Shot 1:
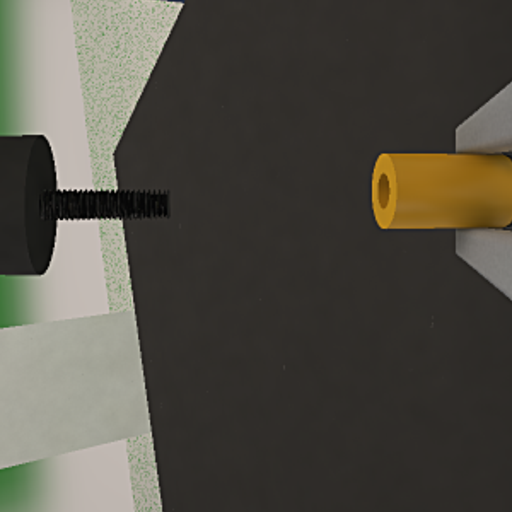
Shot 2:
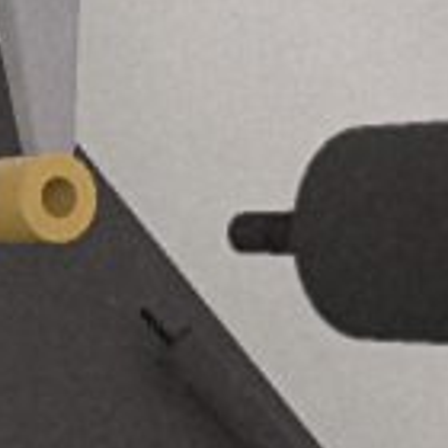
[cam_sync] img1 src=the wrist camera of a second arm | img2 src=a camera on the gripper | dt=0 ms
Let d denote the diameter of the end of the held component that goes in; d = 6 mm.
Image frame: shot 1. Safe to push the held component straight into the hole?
Not yet. Move the held component 2 mm up in the image and 7 mm toward the camera. Then guide it straight in.
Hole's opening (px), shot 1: (383, 191)
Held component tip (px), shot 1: (169, 204)
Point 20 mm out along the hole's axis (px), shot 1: (280, 191)
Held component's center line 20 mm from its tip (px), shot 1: (60, 204)
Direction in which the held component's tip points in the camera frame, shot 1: [0.99, 0.00, 0.16]
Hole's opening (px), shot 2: (59, 197)
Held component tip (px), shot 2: (242, 233)
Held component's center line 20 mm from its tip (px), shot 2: (350, 232)
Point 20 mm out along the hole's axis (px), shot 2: (131, 193)
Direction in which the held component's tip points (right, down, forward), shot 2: [-0.62, 0.03, 0.78]
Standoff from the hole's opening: 40 mm
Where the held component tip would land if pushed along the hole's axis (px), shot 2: (79, 233)
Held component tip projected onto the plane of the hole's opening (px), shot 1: (372, 203)
